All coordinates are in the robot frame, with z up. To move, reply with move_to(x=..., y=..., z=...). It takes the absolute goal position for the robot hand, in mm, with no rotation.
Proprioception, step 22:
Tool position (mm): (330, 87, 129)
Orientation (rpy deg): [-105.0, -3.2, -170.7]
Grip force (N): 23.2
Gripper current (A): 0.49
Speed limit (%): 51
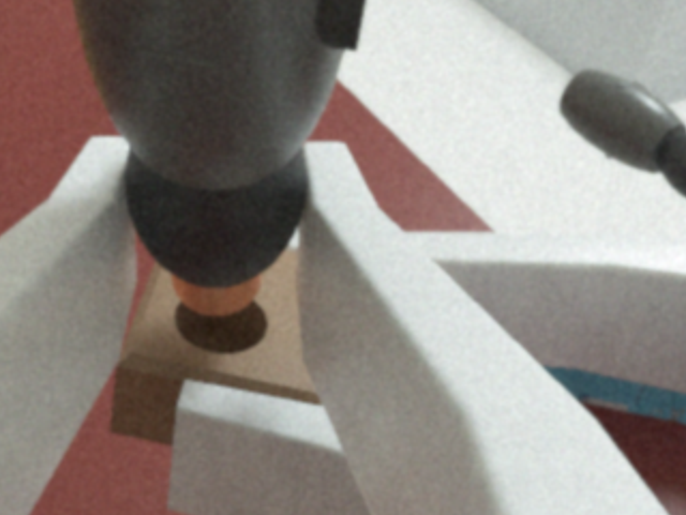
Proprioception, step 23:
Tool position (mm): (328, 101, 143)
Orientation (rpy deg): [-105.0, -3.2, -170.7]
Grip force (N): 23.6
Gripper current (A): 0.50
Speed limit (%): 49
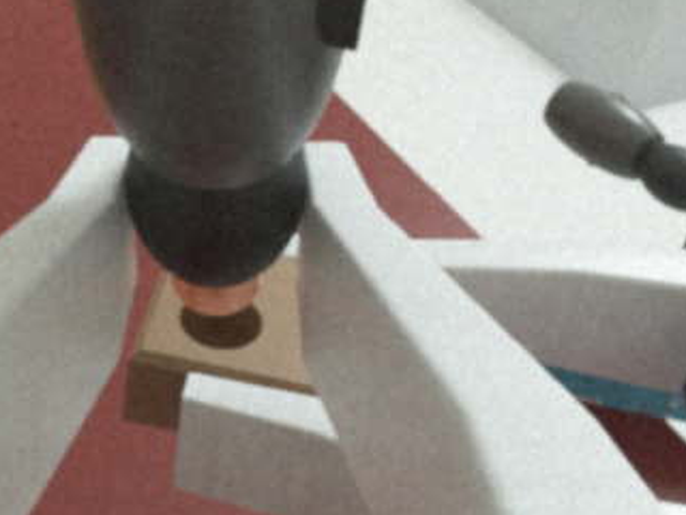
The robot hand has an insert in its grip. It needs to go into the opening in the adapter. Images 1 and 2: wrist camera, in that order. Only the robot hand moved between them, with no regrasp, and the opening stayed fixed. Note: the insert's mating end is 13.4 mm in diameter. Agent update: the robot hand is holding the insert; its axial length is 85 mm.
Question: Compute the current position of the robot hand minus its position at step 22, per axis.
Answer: (-2, 14, 14)

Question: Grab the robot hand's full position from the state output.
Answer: (328, 101, 143)

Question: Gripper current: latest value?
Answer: 0.50 A
